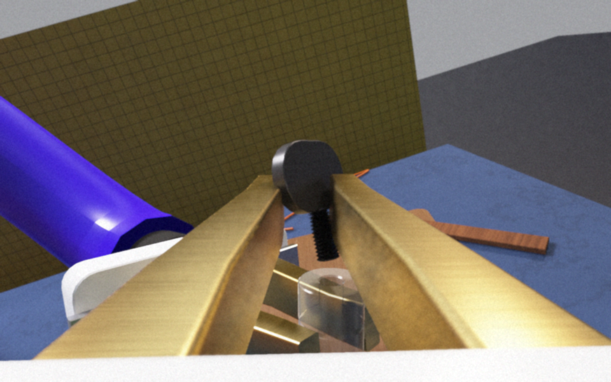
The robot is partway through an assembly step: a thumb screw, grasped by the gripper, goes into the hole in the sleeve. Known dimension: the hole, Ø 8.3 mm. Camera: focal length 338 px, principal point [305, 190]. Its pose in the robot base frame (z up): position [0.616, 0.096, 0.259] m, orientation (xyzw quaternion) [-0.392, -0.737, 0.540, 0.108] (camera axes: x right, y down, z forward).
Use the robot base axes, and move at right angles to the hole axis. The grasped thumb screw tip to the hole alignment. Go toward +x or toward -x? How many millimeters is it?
-x, 1.4 mm
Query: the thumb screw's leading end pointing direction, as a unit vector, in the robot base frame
[0.33, 0.26, -0.91]
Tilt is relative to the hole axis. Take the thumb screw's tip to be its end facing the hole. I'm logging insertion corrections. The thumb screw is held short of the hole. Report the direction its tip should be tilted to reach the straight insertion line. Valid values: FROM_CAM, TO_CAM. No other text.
FROM_CAM
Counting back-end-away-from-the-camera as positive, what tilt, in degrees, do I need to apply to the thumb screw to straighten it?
-9 degrees
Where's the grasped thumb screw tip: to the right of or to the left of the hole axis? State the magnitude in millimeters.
Left, 1.0 mm
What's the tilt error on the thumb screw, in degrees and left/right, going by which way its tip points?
12° right
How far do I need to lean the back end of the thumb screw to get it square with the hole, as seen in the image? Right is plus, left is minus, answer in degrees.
12°
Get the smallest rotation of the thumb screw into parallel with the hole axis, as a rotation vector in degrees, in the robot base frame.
[-14, -1, -5]
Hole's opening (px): [331, 280]
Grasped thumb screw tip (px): [328, 258]
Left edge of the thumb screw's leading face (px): [317, 260]
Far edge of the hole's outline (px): [331, 275]
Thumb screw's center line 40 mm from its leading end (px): [304, 142]
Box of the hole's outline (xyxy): [319, 275, 343, 285]
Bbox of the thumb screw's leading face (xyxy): [317, 255, 339, 261]
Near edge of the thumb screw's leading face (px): [328, 261]
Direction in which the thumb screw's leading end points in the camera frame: [0.20, 0.98, -0.02]
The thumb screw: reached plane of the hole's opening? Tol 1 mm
No
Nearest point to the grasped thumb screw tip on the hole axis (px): [331, 257]
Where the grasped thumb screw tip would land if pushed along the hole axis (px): [328, 281]
